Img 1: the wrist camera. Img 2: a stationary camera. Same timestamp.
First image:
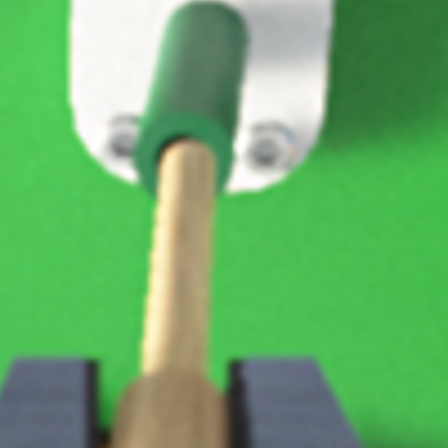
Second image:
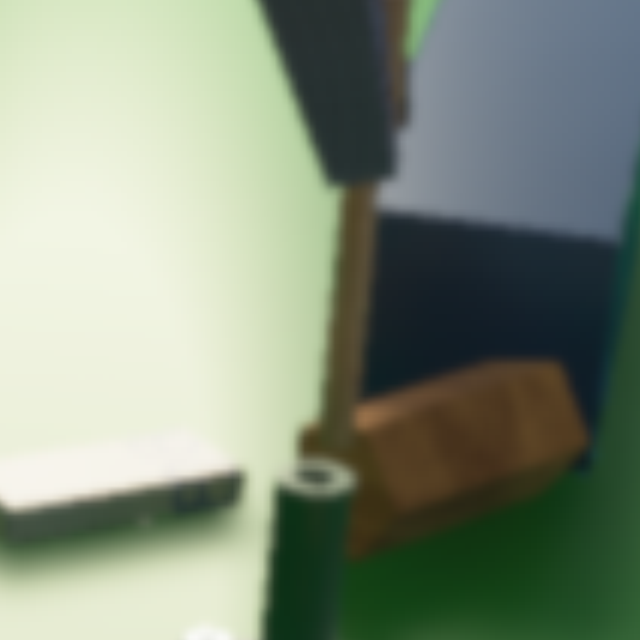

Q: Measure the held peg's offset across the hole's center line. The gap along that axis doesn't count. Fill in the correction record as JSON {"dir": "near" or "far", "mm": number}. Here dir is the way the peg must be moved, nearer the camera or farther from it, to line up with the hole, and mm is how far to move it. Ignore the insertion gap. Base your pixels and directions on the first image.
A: {"dir": "far", "mm": 2.0}

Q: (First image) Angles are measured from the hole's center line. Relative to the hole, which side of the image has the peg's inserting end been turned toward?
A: Left

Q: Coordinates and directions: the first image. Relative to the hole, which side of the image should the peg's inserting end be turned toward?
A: Right
